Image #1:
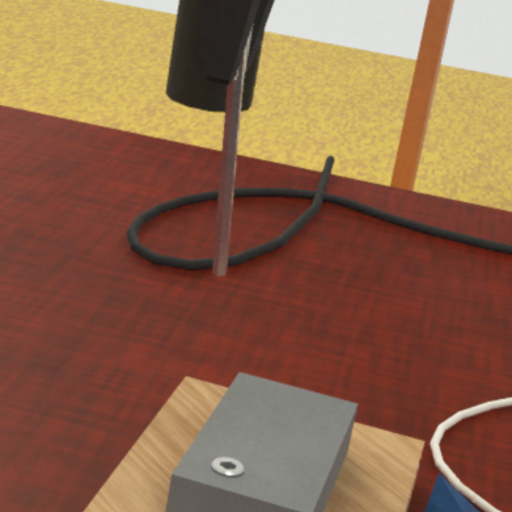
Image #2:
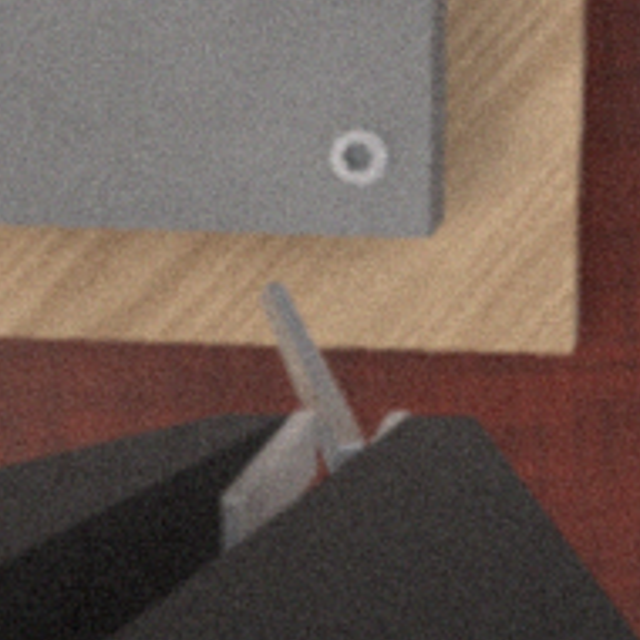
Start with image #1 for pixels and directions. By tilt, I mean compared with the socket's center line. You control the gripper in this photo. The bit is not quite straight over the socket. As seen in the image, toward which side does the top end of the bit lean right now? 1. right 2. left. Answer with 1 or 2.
2

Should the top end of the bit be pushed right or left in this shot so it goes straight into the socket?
Right.

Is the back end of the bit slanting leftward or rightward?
It slants leftward.

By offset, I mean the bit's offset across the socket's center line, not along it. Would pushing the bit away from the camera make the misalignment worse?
Yes

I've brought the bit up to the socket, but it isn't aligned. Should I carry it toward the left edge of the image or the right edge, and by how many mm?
The right edge, 8.7 mm

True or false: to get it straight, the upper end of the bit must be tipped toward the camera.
False

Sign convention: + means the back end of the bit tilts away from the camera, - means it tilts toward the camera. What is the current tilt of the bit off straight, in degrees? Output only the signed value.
-18

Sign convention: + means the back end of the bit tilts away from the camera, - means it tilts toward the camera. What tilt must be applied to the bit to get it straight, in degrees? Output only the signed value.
+18
